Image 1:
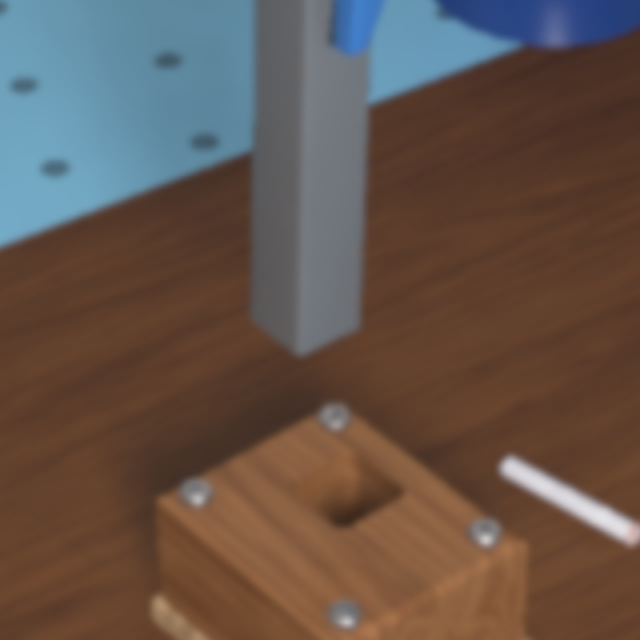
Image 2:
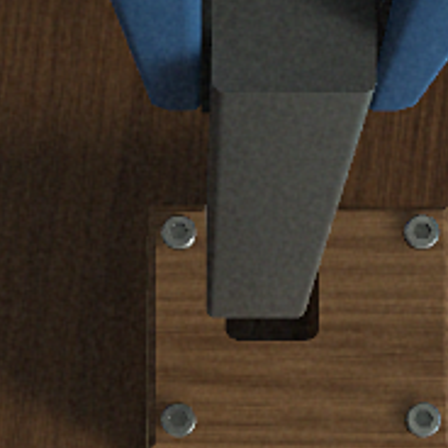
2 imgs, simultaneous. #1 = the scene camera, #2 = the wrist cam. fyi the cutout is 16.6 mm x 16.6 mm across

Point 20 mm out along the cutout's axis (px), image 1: [345, 406]
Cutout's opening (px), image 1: [347, 489]
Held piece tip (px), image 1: [304, 322]
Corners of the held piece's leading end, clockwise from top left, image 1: [247, 317], [310, 288], [362, 326], [299, 356]
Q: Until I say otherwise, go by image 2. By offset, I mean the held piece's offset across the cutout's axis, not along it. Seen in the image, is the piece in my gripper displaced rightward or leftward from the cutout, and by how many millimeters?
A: Leftward, 5 mm
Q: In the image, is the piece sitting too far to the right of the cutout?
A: No
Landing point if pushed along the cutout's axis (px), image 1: [309, 489]
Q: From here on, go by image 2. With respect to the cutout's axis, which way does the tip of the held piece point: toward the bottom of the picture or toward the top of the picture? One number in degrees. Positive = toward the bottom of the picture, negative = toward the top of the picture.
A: 3
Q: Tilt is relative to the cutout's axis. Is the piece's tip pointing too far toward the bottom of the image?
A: Yes
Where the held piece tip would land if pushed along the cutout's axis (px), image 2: [246, 323]
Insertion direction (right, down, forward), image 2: [0.00, 0.05, 1.00]
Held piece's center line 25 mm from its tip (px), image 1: [308, 206]
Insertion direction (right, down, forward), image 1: [0.01, 0.76, 0.65]
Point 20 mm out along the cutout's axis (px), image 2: [278, 266]
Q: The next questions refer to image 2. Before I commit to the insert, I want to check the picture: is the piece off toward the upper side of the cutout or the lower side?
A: It's off toward the lower side in the picture.
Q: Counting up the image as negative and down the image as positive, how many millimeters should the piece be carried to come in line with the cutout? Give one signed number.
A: -5 mm
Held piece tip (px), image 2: [255, 269]
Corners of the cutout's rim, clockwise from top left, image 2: [225, 247], [318, 247], [319, 340], [225, 340]
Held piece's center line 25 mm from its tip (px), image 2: [264, 211]
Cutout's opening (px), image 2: [272, 294]
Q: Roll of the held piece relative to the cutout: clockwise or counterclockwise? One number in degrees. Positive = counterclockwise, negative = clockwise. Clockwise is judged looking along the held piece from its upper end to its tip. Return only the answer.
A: 0
